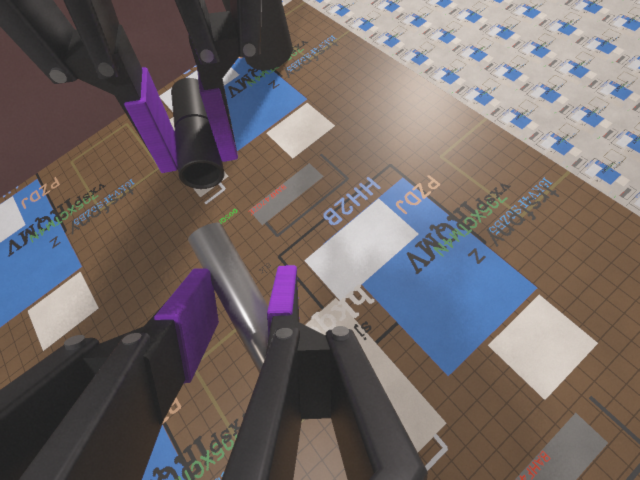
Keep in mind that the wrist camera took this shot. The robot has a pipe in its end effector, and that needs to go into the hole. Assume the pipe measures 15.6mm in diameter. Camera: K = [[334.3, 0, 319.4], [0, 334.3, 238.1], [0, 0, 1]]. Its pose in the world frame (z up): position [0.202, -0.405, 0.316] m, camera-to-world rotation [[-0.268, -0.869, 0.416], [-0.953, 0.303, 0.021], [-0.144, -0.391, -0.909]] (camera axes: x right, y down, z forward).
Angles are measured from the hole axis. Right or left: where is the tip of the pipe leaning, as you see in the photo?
left
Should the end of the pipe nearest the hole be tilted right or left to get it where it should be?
right
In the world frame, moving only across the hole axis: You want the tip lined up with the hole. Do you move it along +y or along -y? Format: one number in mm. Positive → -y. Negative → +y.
+2.5
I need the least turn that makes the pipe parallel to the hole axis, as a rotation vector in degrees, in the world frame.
[-1, 16, -15]
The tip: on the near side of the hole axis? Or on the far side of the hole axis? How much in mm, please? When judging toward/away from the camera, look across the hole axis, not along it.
far side, 2.5 mm
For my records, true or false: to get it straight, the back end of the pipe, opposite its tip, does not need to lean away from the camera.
True
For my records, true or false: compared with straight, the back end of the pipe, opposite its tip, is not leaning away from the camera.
False
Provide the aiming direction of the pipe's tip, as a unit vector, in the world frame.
[0.94, 0.25, 0.23]
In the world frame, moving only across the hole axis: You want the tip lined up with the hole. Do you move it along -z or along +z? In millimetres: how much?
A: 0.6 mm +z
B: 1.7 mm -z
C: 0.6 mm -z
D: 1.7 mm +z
D
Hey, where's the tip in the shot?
x=205, y=232
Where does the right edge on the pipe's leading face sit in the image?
x=222, y=225
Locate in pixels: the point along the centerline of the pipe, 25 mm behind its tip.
x=232, y=282
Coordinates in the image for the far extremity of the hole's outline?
x=203, y=186
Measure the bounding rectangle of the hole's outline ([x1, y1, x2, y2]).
[184, 164, 219, 186]
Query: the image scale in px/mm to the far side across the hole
1.4
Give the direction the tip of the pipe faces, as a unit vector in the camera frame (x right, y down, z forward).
[-0.52, -0.83, 0.19]
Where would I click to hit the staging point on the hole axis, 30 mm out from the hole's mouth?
x=209, y=230
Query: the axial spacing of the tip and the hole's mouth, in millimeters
29.7 mm
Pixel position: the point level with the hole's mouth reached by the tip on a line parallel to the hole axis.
x=198, y=179
